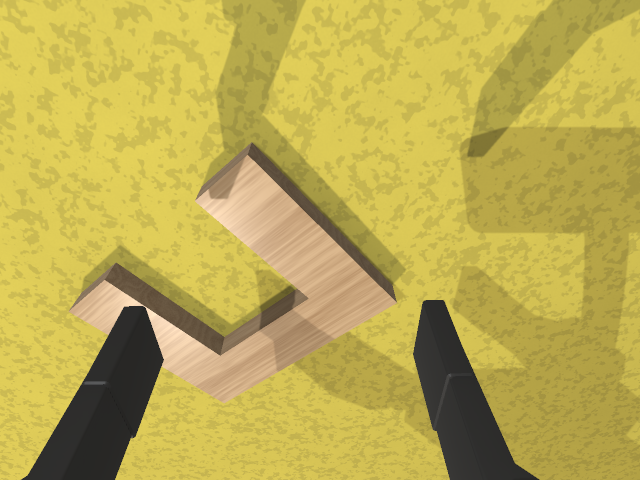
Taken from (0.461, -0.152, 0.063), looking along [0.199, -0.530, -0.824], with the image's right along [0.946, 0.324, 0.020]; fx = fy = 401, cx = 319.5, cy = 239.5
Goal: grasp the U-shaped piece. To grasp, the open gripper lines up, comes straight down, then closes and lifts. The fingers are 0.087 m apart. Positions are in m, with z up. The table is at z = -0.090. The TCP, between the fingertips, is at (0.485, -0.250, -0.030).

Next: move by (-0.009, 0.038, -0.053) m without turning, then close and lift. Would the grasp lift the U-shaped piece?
No.

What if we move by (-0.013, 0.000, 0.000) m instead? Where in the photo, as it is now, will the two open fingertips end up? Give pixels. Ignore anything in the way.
(113, 325) and (380, 320)

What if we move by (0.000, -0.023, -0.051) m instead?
(185, 282) and (371, 279)

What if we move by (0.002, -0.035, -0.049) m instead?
(184, 305) and (365, 301)

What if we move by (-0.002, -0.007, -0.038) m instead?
(178, 276) and (386, 272)
